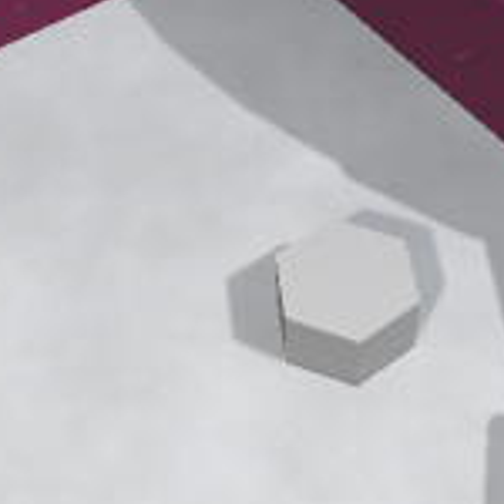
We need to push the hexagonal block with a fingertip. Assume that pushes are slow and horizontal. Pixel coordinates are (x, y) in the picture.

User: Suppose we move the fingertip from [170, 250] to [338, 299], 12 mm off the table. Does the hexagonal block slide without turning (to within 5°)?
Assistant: Yes
